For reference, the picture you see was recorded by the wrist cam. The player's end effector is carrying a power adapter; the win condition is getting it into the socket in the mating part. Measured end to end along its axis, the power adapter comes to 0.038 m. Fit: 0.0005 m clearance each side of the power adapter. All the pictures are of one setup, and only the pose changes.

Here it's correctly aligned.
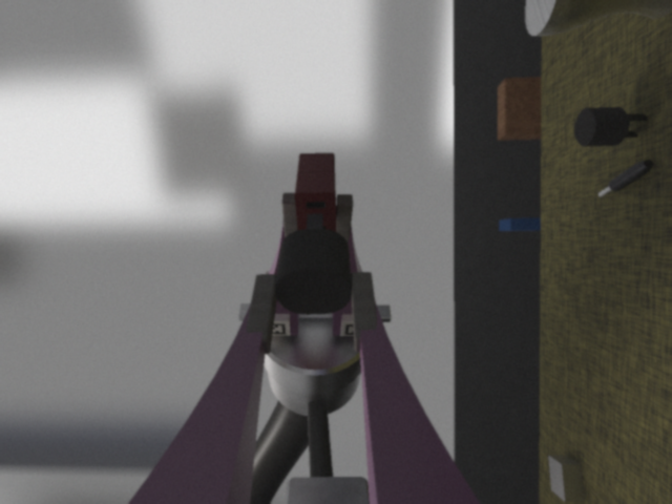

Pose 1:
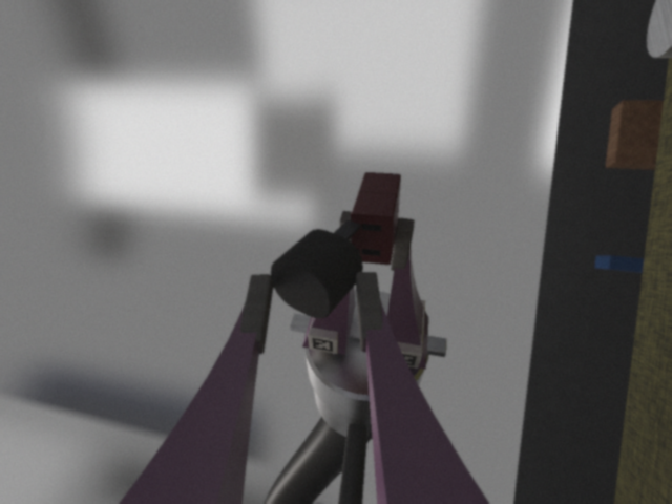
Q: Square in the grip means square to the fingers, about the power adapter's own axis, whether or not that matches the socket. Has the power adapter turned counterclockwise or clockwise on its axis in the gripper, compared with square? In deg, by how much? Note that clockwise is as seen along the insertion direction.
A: 1° clockwise

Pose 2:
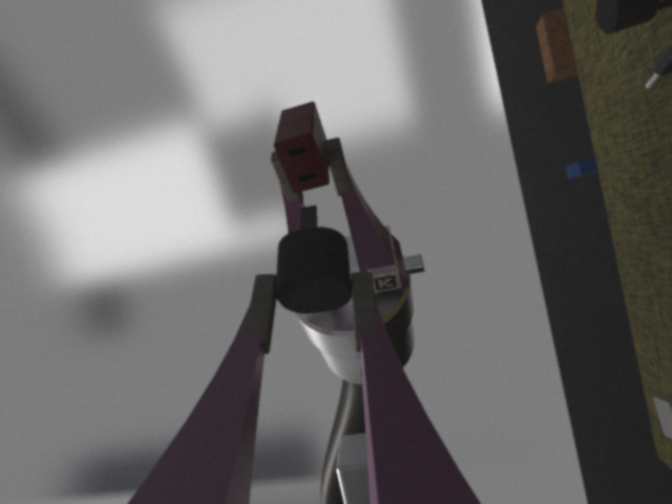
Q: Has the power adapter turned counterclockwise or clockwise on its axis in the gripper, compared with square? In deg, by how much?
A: 11° counterclockwise
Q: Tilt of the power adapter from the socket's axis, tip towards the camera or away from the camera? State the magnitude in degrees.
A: 10° towards

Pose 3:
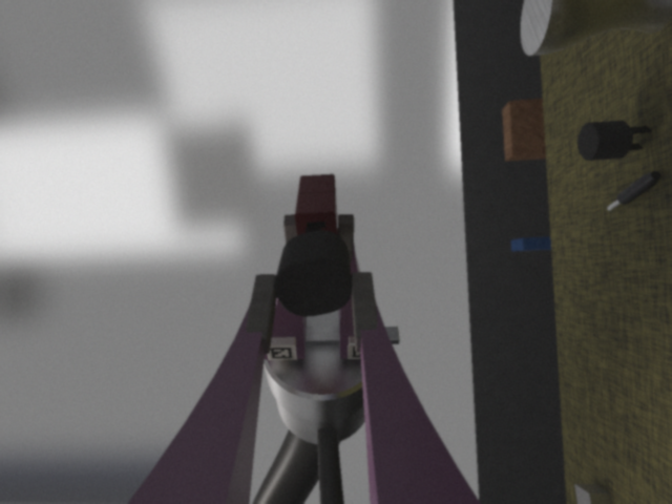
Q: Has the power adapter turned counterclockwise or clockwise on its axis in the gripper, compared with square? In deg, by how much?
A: 13° counterclockwise
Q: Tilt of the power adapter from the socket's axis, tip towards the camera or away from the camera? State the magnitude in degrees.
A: 8° away
